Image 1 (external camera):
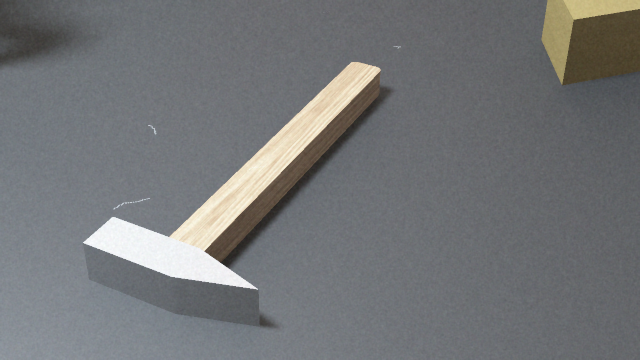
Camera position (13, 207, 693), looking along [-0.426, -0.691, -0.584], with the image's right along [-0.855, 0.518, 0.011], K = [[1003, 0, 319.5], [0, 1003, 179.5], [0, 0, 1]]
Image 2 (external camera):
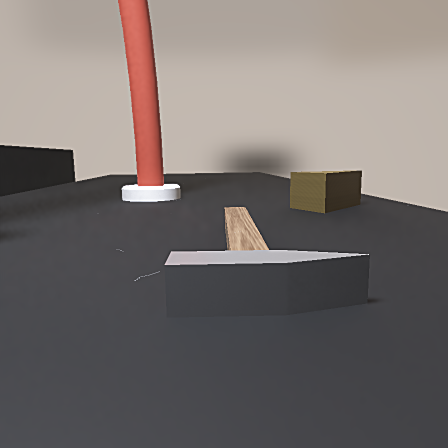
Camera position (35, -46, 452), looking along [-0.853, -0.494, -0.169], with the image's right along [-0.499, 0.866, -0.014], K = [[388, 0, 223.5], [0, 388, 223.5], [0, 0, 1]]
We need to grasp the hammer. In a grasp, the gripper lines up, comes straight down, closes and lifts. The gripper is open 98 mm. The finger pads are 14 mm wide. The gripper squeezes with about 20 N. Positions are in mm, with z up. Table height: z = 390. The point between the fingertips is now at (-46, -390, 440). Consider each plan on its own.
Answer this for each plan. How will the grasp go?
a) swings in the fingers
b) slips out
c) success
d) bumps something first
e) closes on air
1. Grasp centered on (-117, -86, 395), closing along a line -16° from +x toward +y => c
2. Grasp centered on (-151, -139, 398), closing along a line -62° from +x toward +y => c
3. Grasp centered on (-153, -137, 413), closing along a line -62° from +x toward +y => e
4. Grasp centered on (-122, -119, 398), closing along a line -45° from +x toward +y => c
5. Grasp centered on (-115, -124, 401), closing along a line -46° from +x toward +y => c
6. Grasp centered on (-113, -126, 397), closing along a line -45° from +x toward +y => c
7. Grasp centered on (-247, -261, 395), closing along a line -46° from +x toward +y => d
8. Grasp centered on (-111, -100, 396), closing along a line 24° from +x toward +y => c
